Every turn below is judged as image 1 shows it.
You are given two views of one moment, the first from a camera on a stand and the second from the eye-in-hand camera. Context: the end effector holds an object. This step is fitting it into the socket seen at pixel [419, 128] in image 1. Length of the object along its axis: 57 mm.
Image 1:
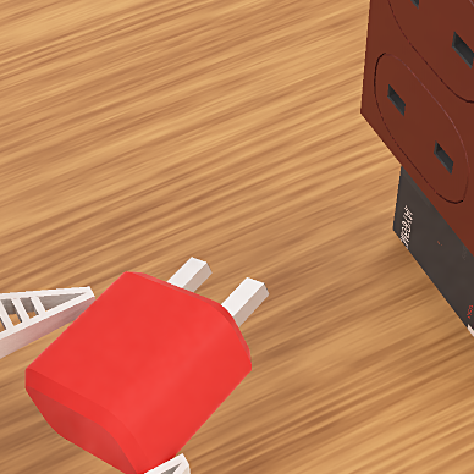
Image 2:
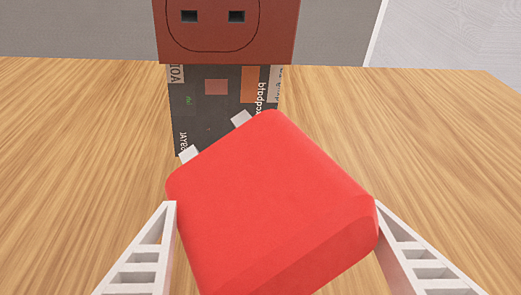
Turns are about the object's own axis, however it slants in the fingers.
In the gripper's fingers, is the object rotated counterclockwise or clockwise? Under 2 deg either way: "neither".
counterclockwise
